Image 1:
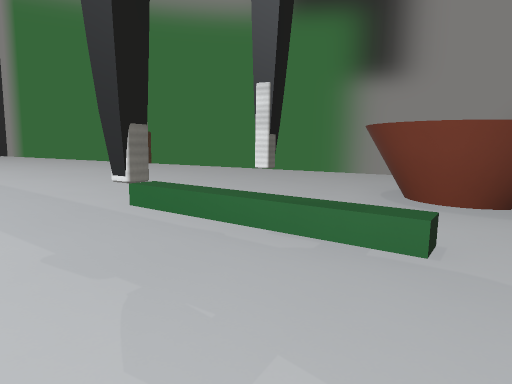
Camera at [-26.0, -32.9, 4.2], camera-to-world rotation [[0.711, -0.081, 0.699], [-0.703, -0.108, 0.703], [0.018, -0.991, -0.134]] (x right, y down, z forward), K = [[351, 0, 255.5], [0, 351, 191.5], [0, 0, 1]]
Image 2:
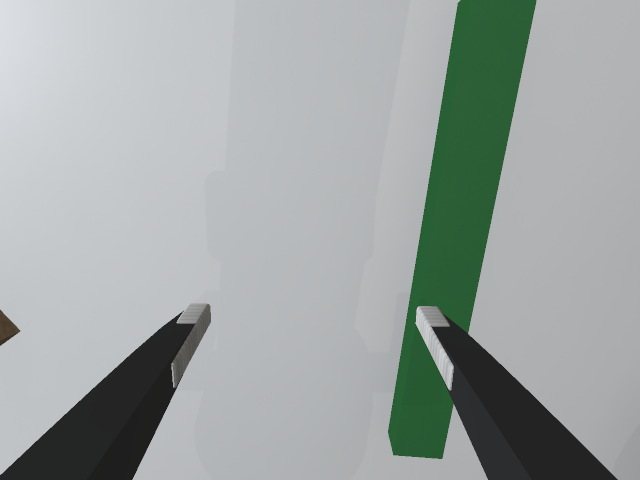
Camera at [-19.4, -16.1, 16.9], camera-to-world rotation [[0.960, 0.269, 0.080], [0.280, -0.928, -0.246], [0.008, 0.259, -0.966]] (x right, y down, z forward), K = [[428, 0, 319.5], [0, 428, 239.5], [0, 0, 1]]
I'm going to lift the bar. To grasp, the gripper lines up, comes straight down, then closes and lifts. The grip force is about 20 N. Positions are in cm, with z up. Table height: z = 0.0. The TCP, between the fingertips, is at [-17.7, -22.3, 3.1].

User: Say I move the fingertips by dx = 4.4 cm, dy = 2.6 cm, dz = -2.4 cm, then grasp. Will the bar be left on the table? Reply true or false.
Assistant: false
